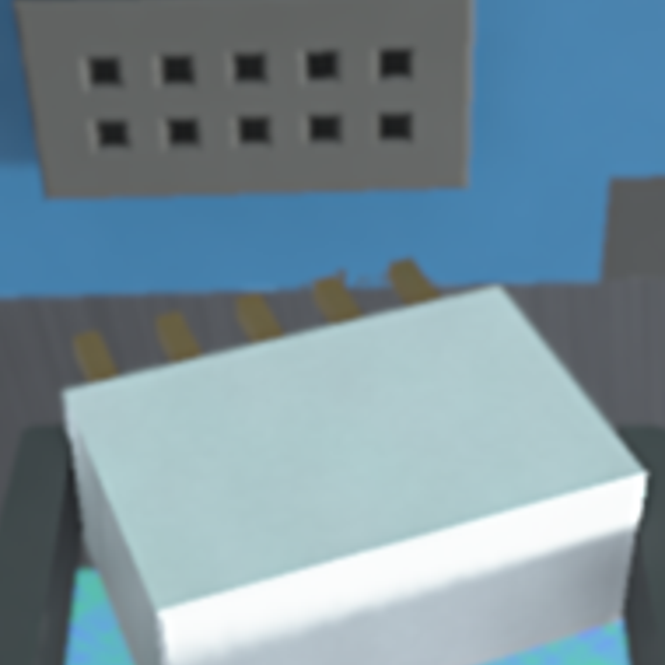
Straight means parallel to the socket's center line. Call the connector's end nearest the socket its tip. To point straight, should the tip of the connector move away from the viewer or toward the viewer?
toward
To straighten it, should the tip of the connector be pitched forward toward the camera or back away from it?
The tip should be pitched forward toward the camera.
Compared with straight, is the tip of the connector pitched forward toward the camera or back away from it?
The tip is pitched back away from the camera.
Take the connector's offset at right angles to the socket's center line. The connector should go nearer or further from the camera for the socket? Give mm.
Nearer, 3.7 mm.
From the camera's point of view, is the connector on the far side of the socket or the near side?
The far side
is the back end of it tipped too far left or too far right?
right
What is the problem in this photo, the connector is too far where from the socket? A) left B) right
B
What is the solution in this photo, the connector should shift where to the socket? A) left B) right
A
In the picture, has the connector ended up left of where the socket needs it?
No
